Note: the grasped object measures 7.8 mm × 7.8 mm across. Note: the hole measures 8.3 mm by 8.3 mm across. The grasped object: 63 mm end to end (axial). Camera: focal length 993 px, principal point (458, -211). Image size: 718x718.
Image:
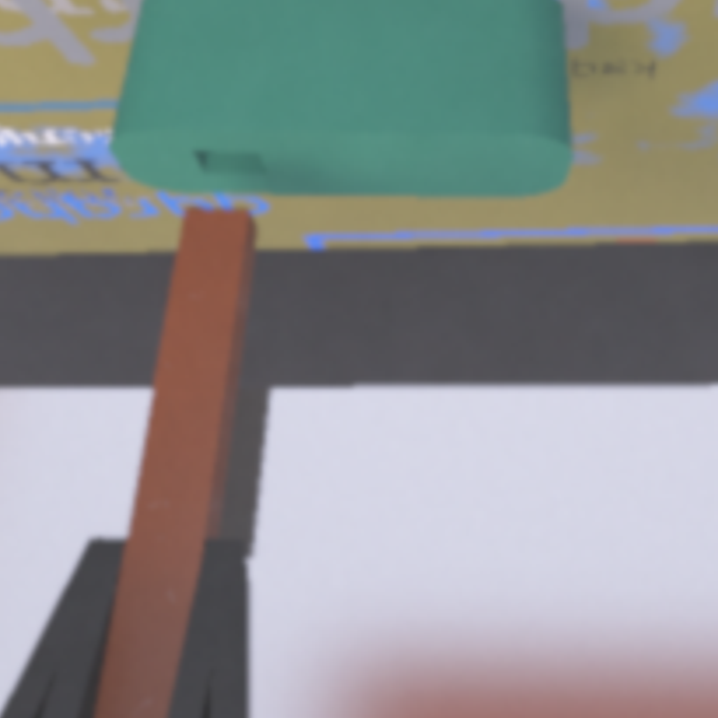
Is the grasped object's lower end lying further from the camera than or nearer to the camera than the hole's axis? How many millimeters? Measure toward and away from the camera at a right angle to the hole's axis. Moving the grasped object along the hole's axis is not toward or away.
0.0 mm
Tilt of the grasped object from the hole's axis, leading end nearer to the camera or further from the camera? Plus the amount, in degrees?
0.7 deg nearer
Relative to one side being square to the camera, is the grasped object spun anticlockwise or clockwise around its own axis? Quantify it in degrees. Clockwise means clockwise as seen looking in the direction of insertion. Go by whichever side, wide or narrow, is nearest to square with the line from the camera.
11.9 deg anticlockwise
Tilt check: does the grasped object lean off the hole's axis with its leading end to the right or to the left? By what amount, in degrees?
0.2 deg right
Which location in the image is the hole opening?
(230, 162)
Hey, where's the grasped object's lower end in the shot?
(222, 216)
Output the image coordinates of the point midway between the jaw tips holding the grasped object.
(170, 559)
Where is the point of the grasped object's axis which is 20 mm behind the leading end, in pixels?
(193, 405)
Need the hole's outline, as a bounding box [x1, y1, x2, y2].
[192, 151, 267, 174]
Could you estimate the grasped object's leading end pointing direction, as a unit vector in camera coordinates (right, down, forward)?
[0.01, -0.78, 0.62]
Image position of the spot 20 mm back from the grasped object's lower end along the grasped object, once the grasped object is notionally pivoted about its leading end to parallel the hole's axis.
(194, 404)
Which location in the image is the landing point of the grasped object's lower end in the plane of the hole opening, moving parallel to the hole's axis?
(230, 162)
